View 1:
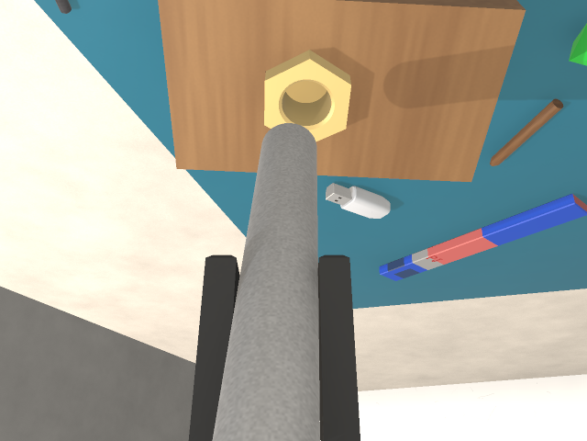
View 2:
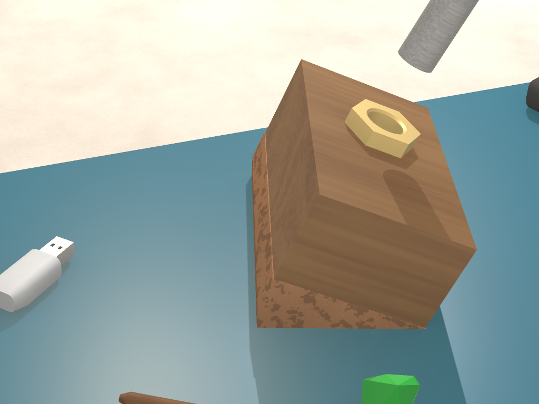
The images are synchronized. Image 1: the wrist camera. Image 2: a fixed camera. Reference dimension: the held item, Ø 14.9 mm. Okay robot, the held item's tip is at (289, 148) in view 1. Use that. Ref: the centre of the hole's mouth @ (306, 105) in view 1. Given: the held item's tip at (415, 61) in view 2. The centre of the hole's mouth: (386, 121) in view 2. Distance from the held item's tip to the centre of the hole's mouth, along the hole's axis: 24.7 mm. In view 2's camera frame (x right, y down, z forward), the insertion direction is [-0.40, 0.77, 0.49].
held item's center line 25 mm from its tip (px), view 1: (285, 199)
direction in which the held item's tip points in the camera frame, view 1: [0.03, -0.58, 0.81]
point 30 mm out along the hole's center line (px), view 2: (423, 54)
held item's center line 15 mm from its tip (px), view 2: (436, 27)
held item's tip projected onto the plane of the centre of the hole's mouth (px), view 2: (385, 115)
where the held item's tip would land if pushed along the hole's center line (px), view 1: (290, 104)

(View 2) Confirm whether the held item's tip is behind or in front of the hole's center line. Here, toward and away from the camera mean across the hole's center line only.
behind

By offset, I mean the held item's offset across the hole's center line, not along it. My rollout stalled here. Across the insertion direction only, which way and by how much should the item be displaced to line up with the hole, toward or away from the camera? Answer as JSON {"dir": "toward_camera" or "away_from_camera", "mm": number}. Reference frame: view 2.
{"dir": "toward_camera", "mm": 4.6}

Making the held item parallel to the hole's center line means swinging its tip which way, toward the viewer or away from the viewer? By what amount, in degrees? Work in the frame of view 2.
3 deg away

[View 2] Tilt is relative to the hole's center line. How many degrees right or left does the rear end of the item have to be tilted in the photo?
4° left.

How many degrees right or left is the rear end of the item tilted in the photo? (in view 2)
4° right.

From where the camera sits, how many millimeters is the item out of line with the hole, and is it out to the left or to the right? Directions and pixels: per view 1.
4.9 mm, to the left
